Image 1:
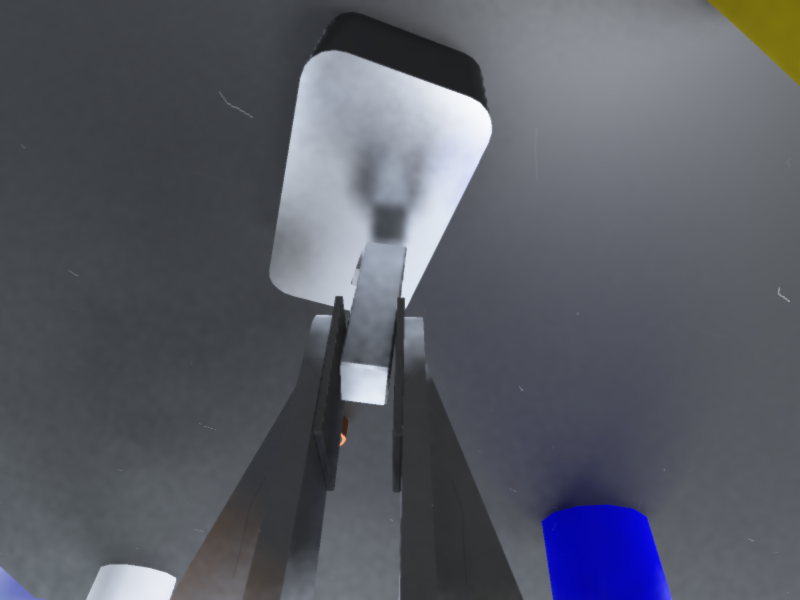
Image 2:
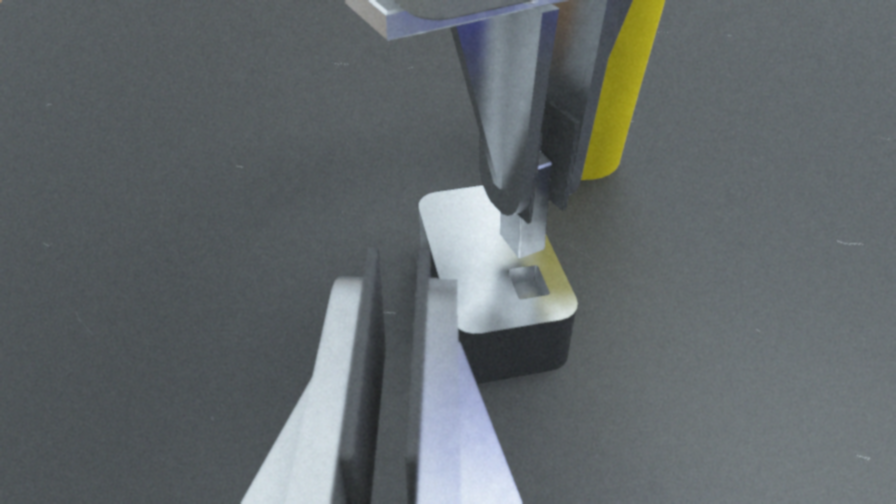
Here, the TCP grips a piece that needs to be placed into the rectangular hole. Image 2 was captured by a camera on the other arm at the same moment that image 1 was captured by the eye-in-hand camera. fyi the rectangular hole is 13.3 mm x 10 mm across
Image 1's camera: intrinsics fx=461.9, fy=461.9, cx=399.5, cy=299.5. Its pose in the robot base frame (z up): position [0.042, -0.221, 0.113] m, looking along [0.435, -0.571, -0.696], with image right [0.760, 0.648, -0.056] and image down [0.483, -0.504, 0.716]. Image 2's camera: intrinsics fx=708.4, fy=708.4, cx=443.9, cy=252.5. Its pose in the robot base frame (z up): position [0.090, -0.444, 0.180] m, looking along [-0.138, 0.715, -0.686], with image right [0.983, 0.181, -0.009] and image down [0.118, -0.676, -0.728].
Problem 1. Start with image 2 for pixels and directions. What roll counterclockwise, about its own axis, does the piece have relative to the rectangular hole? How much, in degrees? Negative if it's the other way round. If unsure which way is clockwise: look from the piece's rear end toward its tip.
13.4

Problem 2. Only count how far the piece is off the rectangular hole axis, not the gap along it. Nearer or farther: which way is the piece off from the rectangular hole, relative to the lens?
Farther

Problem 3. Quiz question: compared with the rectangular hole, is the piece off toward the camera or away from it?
Away from it

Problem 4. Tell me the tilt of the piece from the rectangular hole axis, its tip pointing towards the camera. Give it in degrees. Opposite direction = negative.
-2.3

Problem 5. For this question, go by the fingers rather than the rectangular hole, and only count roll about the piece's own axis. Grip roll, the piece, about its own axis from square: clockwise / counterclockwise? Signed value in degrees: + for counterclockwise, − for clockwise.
-3.8

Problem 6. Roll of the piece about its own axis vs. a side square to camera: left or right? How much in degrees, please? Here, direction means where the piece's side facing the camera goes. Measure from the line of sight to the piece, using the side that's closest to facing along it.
Right, 32.2°

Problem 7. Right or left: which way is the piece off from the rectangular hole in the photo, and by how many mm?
Left, 3 mm

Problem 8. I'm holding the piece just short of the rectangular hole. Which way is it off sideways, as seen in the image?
Left.
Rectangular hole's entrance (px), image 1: (374, 272)
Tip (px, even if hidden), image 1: (385, 263)
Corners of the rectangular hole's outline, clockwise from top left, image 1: (362, 248), (400, 259), (385, 294), (350, 284)
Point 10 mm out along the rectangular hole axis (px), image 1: (370, 300)
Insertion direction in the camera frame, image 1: [0.06, -0.72, 0.70]
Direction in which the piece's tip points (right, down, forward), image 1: [0.10, -0.73, 0.68]
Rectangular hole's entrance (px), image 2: (528, 281)
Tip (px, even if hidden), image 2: (521, 241)
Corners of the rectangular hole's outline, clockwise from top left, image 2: (506, 269), (537, 264), (551, 294), (518, 300)
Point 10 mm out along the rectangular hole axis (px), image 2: (531, 258)
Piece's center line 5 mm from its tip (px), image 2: (522, 230)
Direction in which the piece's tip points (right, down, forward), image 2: [0.04, 0.70, 0.71]
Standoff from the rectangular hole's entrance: 7 mm
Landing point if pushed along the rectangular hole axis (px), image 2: (520, 258)
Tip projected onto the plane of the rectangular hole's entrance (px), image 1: (387, 243)
